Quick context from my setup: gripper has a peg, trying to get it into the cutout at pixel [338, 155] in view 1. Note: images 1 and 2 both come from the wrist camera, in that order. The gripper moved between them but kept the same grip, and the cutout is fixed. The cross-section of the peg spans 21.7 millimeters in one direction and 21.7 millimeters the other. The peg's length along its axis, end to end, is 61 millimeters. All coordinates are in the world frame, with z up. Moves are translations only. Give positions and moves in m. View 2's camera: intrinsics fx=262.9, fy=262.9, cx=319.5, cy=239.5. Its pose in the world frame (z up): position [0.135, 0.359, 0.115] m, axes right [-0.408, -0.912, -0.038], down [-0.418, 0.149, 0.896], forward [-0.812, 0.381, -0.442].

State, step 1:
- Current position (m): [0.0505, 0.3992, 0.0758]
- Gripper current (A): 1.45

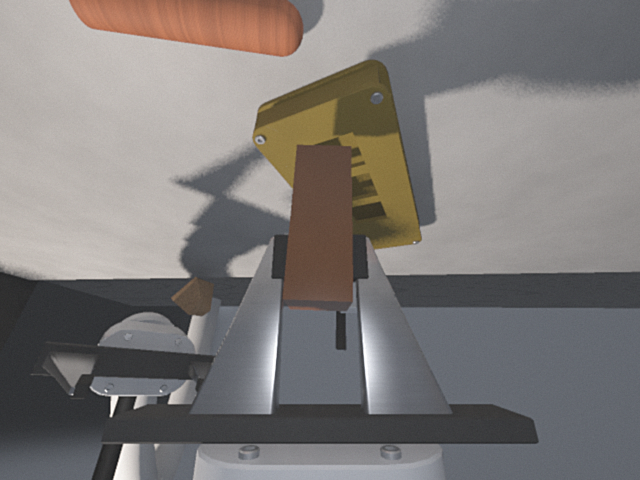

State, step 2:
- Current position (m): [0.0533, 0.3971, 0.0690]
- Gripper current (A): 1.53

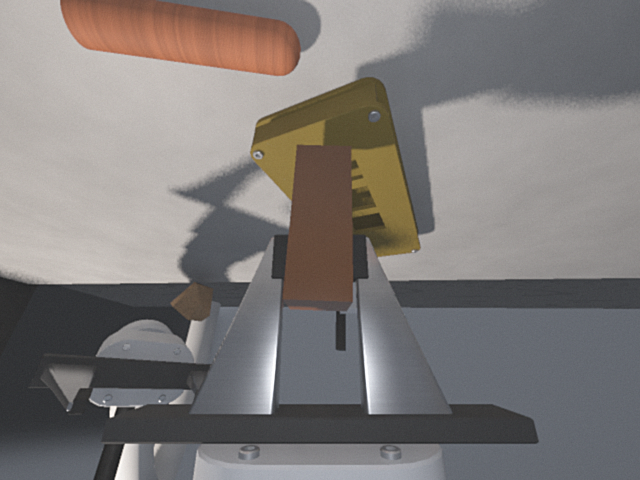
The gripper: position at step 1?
[0.0505, 0.3992, 0.0758]

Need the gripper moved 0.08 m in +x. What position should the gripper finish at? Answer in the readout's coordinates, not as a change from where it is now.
[0.1333, 0.3971, 0.0690]
